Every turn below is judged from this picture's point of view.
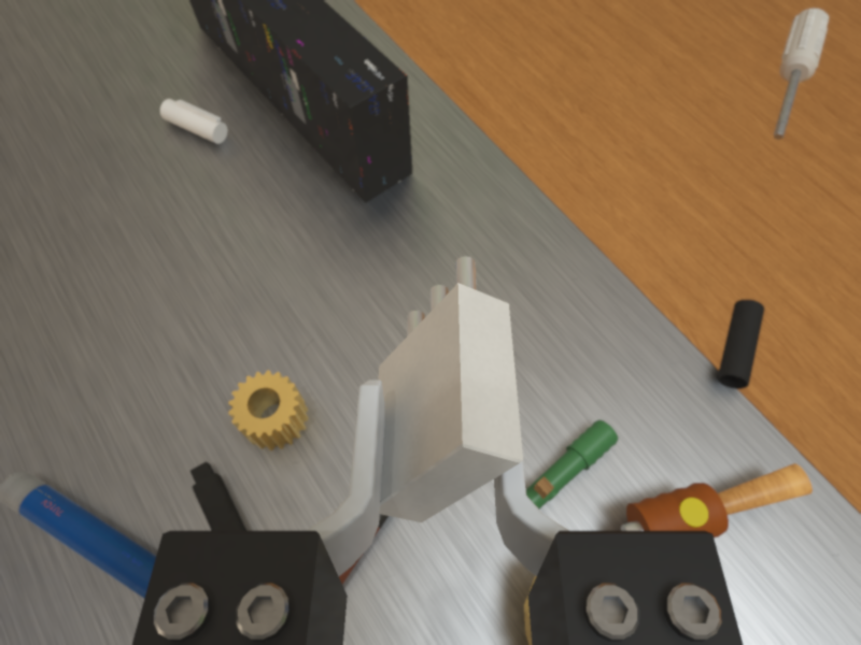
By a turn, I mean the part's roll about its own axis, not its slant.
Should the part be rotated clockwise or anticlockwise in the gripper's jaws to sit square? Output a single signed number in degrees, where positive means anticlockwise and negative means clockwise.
31
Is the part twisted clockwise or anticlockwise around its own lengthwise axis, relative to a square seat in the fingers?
clockwise
